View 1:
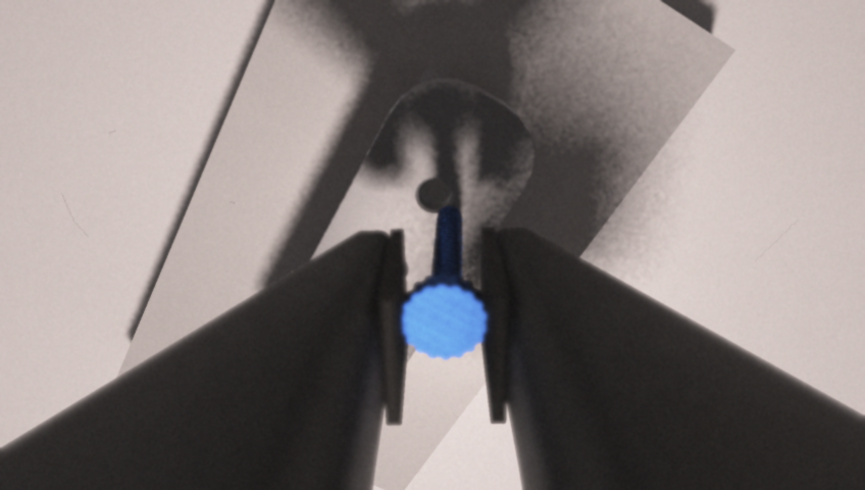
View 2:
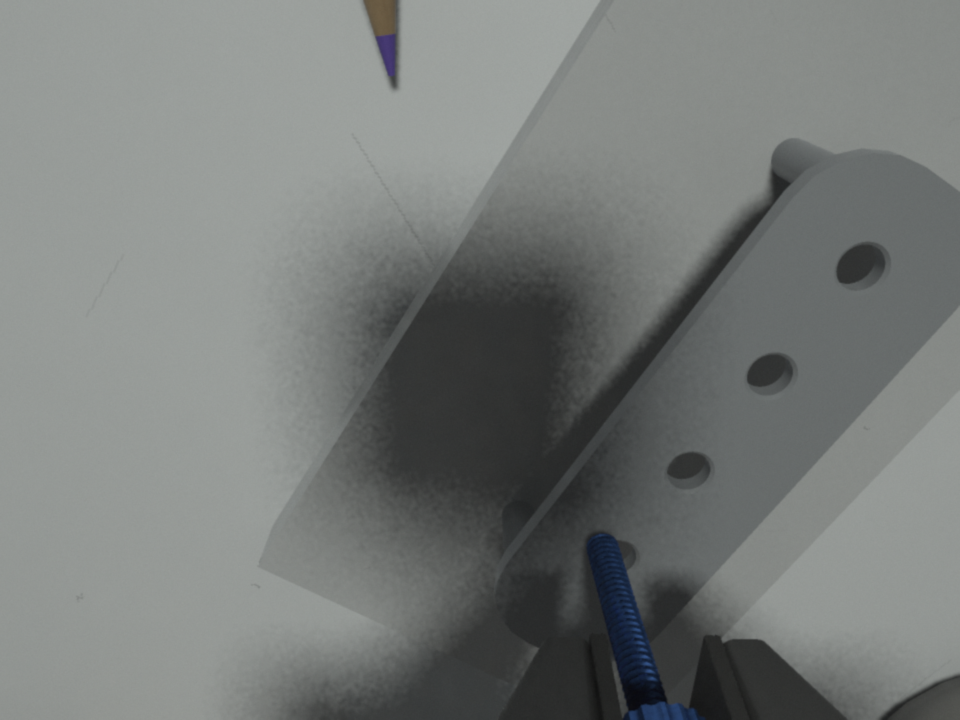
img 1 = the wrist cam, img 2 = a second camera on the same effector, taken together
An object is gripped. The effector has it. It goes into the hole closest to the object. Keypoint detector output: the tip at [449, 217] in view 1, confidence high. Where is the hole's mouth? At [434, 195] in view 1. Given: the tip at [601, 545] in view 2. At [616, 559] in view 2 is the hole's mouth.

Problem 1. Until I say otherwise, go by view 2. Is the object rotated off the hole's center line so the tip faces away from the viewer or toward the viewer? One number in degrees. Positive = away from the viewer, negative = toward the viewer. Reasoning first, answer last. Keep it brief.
If it were straight, the object would be seen about 38° from end-on
It's seen about 40° from end-on
Its tail end leans 40 - 38 = 2° away from the viewer, so its tip points toward the viewer
Answer: -2
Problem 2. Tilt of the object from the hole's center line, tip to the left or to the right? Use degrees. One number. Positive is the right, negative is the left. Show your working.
Tip at [601, 545]
20 mm back along its center line: [638, 674]
If it were straight, that would be at [631, 670]
The difference has a component of 5.9 px to the right
At about 10.14 px/mm, that's 5.9 / 10.14 = 0.6 mm
Its tail end leans asin(0.6 / 20) = 2° that way, so its tip points to the left
Answer: -2
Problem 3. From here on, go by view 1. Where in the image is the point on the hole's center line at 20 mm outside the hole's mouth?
[434, 257]
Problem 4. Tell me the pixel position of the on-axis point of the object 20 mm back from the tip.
[446, 279]
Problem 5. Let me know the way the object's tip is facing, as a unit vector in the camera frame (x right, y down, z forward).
[0.05, -0.42, 0.91]
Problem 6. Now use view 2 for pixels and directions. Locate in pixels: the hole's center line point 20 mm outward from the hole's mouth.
[648, 684]
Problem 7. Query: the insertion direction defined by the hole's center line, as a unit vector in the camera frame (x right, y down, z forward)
[-0.01, -0.41, 0.91]
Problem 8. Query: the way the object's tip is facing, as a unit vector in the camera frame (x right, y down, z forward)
[-0.05, -0.44, 0.90]
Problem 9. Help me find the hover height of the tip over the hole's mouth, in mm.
1.2
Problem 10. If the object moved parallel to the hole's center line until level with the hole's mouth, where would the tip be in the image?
[600, 539]
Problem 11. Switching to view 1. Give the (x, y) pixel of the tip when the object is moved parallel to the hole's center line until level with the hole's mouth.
[449, 213]
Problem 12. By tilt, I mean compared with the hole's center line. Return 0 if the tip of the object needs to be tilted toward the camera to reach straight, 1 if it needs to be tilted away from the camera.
0
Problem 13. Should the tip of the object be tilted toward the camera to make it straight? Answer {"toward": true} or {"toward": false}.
{"toward": true}
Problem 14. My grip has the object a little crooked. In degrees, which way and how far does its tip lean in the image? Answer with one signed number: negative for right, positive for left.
-2°
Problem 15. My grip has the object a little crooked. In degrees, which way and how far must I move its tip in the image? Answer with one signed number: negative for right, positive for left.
2°
